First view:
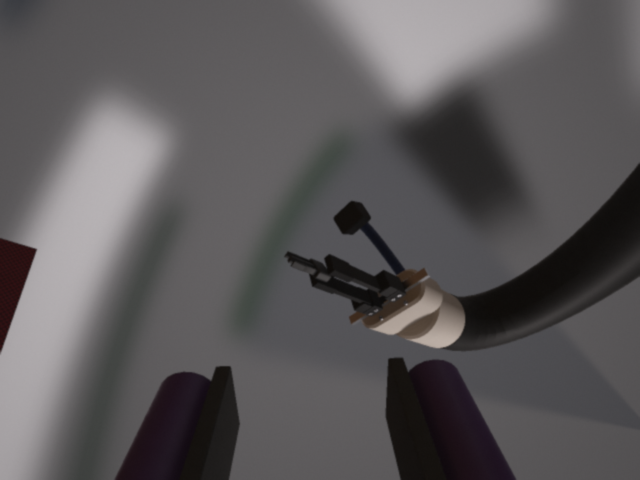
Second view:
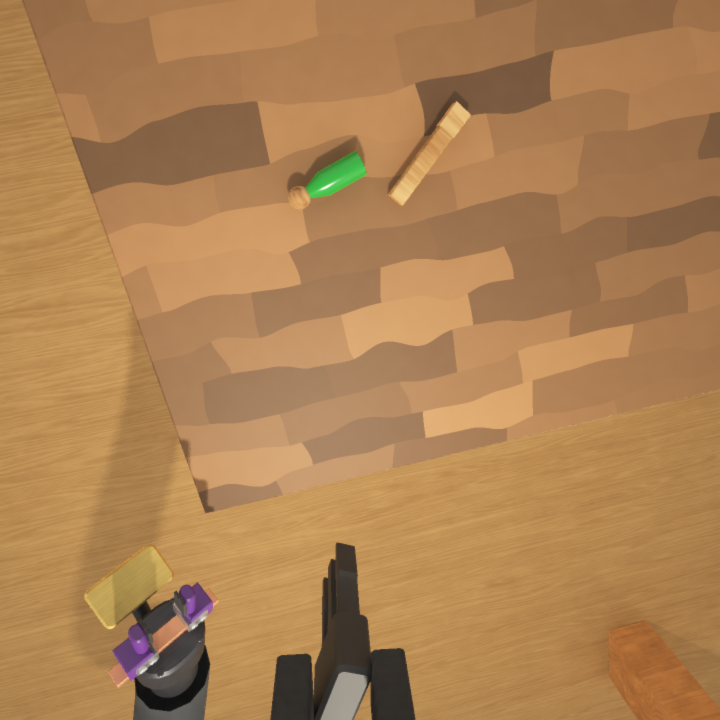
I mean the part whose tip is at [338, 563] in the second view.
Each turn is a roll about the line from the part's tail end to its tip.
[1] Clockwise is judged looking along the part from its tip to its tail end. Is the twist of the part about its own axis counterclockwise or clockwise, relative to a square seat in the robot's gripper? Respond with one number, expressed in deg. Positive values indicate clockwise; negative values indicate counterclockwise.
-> -18

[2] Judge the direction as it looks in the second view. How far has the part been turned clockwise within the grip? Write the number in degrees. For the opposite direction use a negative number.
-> 18

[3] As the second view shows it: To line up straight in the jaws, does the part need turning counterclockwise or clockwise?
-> counterclockwise
